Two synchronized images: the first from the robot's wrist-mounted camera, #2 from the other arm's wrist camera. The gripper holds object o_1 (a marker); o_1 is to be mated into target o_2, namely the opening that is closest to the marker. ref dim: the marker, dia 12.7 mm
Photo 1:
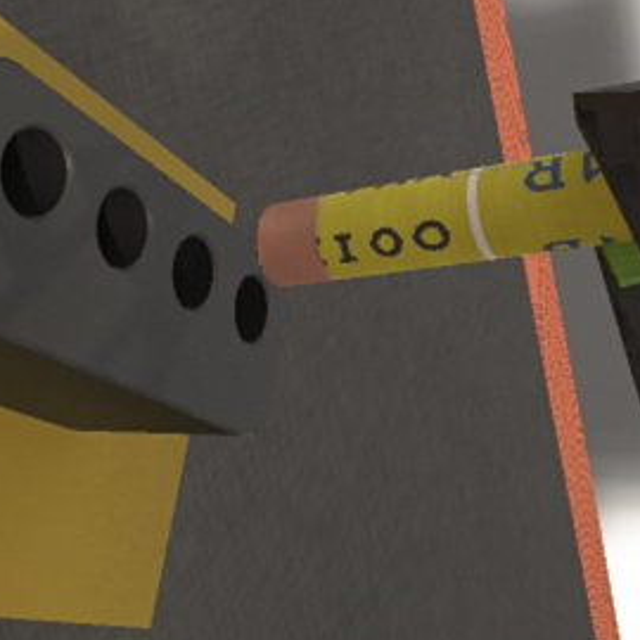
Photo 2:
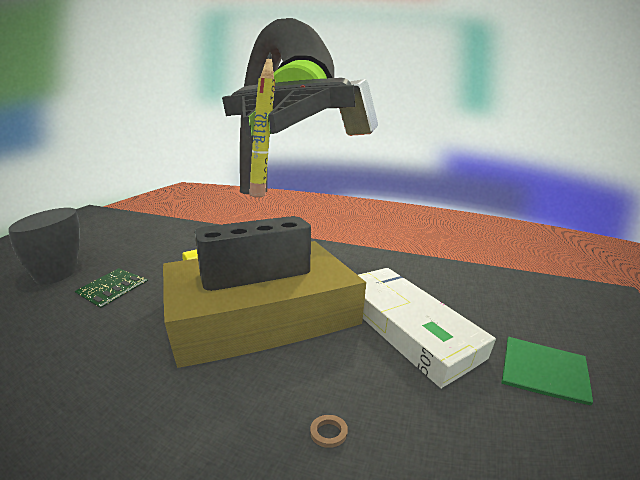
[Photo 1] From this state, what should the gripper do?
Tilt the marker's back end 4 deg toward the bottom of the picture and 3 deg further from the camera, pivoting on its leading end. Move the marker 4 mm toward the top of the picture and 3 mm nearer to the camera. Then guide it straight in.
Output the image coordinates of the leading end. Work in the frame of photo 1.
(274,245)
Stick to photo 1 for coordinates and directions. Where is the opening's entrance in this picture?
(125,227)
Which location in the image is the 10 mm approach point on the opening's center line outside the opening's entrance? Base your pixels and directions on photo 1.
(175,223)
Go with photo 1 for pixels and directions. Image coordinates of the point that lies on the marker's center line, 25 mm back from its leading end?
(419,223)
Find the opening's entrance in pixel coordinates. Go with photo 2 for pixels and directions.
(264,227)
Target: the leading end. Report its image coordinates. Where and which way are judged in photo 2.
(257,195)
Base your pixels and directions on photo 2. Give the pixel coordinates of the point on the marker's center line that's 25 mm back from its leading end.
(259,164)
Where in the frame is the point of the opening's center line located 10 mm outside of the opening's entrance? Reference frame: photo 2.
(264,215)
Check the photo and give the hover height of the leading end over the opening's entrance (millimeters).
26 mm
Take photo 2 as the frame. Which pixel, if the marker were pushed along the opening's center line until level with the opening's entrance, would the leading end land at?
(258,227)
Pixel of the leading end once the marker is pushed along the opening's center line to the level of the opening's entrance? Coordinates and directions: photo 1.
(136,254)
